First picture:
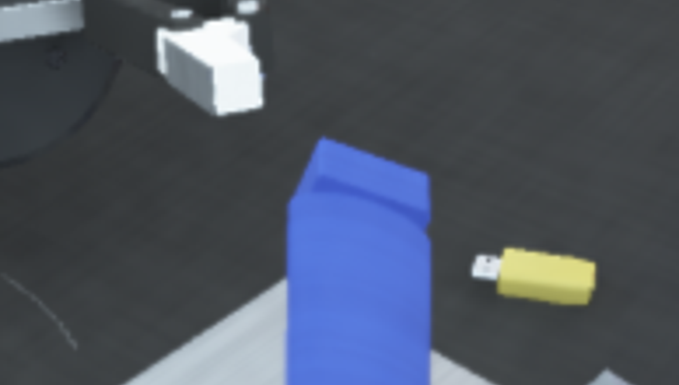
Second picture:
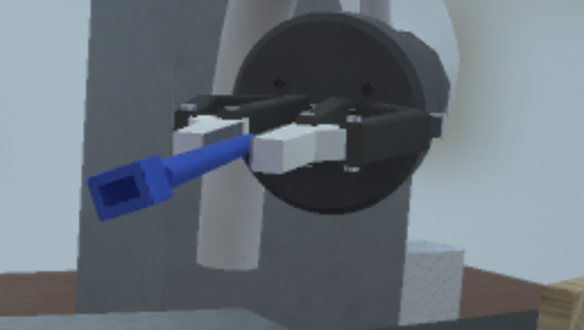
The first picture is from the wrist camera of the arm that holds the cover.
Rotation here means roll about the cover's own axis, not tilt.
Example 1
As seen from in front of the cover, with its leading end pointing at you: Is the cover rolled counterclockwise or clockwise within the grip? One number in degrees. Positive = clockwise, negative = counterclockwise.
-22
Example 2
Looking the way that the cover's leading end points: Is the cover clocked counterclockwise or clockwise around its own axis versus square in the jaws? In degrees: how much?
22° clockwise
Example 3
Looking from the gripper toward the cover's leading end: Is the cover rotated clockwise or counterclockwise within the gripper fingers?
clockwise
